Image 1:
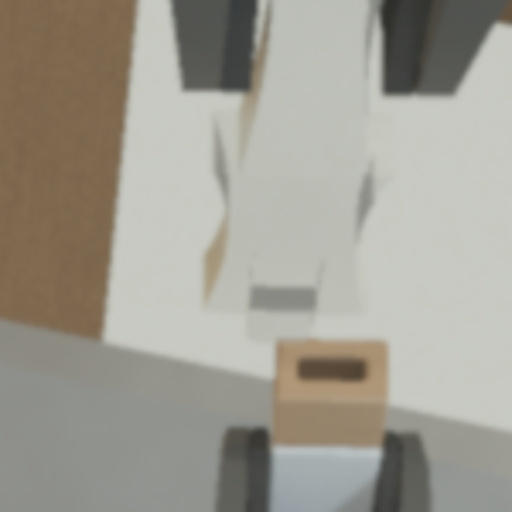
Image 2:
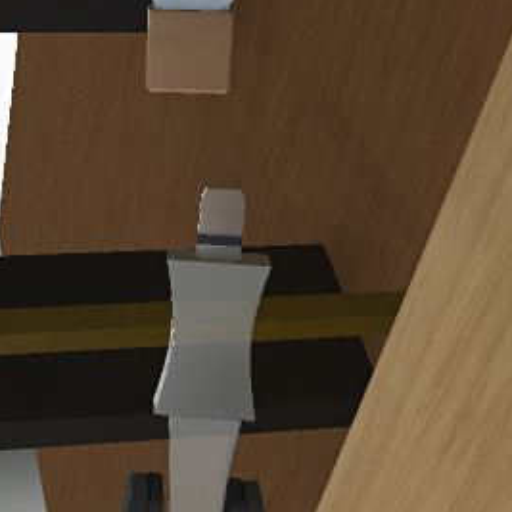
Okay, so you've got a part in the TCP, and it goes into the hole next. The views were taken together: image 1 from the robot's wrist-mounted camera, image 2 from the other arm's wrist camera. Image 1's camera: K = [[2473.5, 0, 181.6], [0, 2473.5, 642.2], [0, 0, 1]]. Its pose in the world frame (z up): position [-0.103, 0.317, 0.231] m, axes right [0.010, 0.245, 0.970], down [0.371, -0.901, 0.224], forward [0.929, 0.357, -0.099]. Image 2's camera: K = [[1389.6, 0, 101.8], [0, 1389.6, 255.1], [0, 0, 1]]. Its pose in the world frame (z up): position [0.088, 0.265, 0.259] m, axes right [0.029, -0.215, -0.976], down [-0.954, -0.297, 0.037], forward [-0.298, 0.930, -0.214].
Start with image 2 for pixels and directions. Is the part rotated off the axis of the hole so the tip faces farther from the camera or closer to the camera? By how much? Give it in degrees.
0°

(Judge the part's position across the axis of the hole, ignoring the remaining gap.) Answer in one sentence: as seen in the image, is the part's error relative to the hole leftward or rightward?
Its error is rightward.

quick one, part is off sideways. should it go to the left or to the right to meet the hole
to the left

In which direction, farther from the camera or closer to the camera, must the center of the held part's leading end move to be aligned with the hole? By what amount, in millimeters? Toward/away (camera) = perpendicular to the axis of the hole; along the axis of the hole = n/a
farther, 2.4 mm

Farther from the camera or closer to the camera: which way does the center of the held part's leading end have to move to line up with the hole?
farther

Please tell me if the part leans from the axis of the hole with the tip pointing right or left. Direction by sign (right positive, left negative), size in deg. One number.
2

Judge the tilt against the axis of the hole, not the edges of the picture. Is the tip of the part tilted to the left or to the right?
The tip is tilted to the right.
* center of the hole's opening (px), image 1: (332, 367)
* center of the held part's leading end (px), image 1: (277, 336)
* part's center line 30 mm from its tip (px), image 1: (309, 97)
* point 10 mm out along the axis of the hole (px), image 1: (338, 304)
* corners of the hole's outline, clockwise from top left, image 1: (296, 354), (367, 356), (367, 380), (296, 379)
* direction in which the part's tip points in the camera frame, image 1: [-0.03, 0.36, 0.93]
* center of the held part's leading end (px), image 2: (224, 189)
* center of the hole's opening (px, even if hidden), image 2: (186, 89)
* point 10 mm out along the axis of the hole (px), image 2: (182, 181)
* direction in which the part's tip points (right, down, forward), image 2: [0.07, -0.96, -0.29]
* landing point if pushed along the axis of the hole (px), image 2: (229, 94)
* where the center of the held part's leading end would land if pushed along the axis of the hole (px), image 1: (274, 399)

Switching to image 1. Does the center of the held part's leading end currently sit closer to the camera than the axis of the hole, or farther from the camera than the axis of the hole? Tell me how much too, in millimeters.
closer, 2.9 mm

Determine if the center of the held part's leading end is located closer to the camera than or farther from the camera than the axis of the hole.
closer
